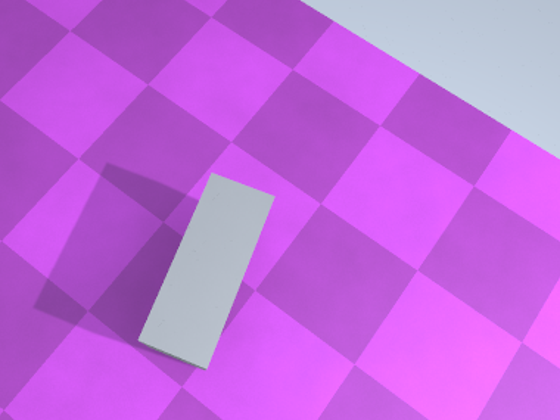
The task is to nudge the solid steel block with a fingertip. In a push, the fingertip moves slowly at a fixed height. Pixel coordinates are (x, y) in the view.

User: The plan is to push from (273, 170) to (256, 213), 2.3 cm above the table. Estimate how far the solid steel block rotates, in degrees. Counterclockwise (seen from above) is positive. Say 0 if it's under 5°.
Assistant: 0
